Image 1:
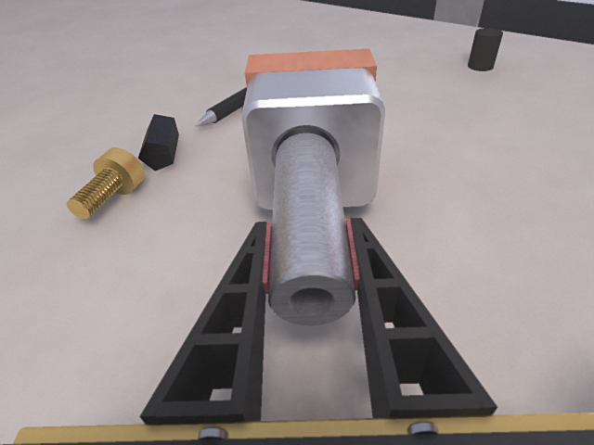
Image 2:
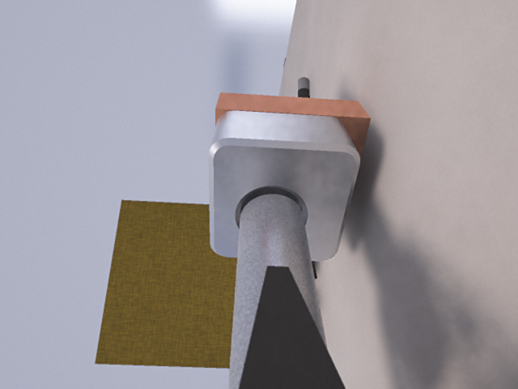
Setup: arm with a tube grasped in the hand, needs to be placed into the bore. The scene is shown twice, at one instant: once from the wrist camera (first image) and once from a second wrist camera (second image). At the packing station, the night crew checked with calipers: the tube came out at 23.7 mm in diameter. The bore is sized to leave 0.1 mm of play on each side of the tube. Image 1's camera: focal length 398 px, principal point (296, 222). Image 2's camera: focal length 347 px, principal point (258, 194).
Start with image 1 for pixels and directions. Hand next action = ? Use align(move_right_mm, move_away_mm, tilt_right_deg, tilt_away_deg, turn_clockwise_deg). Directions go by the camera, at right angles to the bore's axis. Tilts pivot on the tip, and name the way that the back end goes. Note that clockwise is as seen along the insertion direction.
align(0.1, 0.0, 0, 0, 0)
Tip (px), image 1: (305, 159)
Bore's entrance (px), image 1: (305, 156)
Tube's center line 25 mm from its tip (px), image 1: (307, 198)
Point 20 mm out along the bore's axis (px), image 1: (306, 186)
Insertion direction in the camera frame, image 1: [-0.01, -0.67, 0.74]
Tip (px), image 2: (271, 220)
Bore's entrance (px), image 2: (271, 216)
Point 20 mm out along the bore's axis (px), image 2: (273, 253)
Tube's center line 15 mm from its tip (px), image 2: (273, 247)
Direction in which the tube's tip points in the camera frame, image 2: [0.00, -0.55, 0.84]
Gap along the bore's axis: 2.3 mm
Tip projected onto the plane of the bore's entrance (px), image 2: (271, 216)
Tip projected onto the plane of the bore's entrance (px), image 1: (305, 156)
